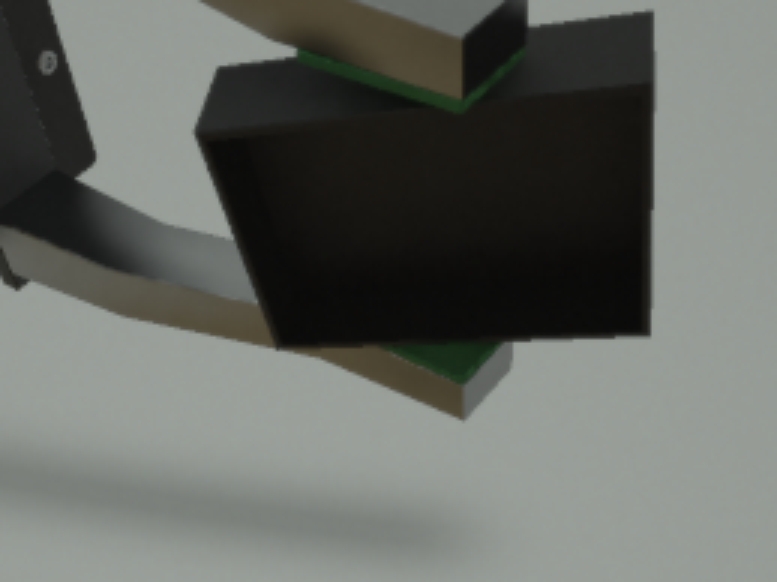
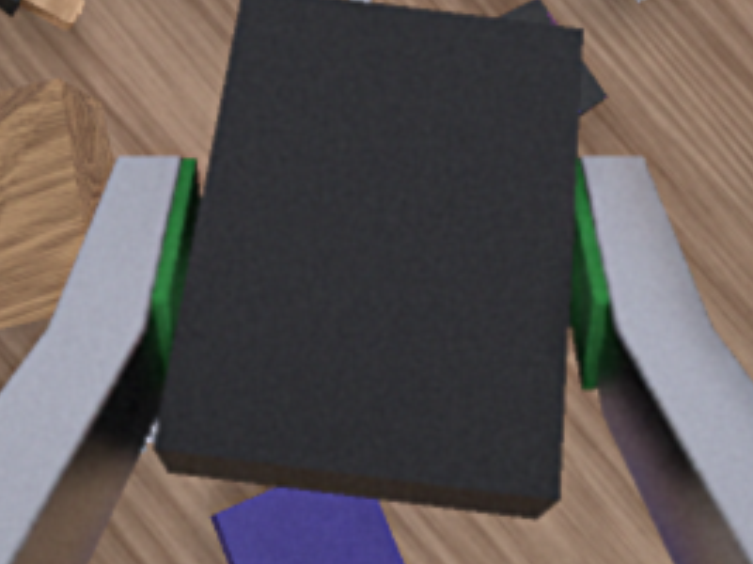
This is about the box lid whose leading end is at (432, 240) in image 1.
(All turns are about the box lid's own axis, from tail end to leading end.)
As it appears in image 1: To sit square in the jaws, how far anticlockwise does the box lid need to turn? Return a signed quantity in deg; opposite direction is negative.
-7

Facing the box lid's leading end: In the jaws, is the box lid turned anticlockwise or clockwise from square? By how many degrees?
7° anticlockwise
